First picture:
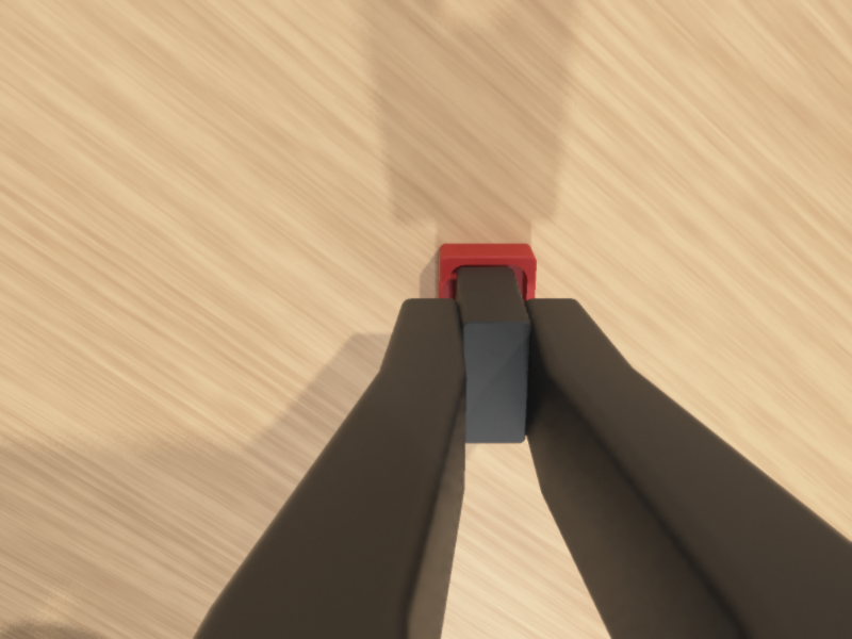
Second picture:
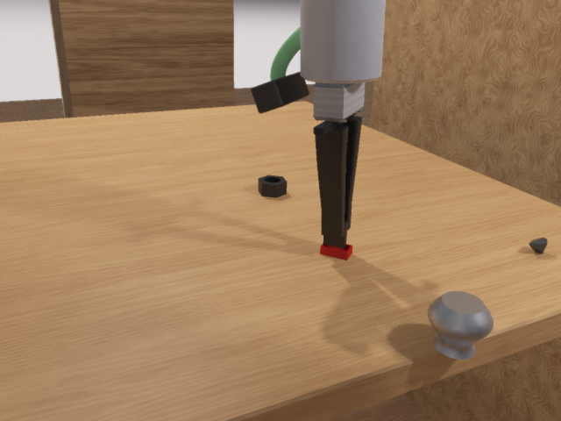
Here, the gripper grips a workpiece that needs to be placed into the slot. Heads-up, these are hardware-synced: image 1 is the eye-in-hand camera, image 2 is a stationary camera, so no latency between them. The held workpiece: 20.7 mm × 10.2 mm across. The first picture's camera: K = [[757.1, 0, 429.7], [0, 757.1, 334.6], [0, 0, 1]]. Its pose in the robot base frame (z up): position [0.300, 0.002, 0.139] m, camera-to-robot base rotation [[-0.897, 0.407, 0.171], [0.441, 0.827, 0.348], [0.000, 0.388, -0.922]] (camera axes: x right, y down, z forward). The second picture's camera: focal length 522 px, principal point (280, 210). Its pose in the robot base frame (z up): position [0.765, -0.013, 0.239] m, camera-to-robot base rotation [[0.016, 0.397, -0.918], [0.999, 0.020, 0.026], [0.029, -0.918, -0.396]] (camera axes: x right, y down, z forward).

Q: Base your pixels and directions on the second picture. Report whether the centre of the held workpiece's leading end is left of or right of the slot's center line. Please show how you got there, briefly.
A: Leading end at (334, 244), slot at (336, 245)
Gap along the axis ≈ 1.4 mm
Pushed straight in, it lands at (334, 245)
Its miss has a component of 2.3 px left
Scale that way ≈ 1.04 px/mm
Offset = 2.3 / 1.04 = 2.2 mm
Answer: left
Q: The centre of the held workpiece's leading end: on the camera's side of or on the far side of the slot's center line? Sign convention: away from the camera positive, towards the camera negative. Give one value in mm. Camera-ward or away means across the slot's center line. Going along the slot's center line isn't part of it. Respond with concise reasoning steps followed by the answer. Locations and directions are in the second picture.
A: The second picture: leading end at (334, 244), slot at (336, 245)
The first picture: leading end at (483, 320), slot at (486, 328)
Let g be the gap along the axis, d the offset away from the second picture's camera, and s the offset to the right in the second picture
s ≈ -2.2 mm
In the second picture it looks 1.2 mm out along the axis: 0.89 g + 0.45 d = 1.2
In the first picture it looks -0.2 mm across the axis (right is positive): 0.99 d + 0.12 s = -0.2
Solving: g = 1.3 mm, d = 0.1 mm
Answer: +0.1
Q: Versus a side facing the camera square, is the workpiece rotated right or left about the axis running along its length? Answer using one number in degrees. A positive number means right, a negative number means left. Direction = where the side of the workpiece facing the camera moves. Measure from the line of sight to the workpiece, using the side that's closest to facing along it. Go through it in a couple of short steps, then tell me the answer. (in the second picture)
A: Across its leading end, its midline runs from (324, 241) to (344, 246)
Square to the camera, that would run from (323, 243) to (345, 245)
So it's rolled about 18° left
Answer: -18
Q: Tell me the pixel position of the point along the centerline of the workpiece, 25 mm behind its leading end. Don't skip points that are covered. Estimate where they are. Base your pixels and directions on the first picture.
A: (494, 381)
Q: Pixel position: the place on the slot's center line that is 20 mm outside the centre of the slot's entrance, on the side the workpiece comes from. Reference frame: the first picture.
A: (494, 375)
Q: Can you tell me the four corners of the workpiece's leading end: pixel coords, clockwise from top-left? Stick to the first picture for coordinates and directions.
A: (456, 266), (514, 266), (509, 371), (454, 371)
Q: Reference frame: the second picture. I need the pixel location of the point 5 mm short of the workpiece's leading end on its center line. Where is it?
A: (334, 239)
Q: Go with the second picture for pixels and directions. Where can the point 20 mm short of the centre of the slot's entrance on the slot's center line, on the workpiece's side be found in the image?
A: (338, 227)
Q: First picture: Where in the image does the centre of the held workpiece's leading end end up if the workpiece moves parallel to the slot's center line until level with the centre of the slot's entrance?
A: (483, 318)
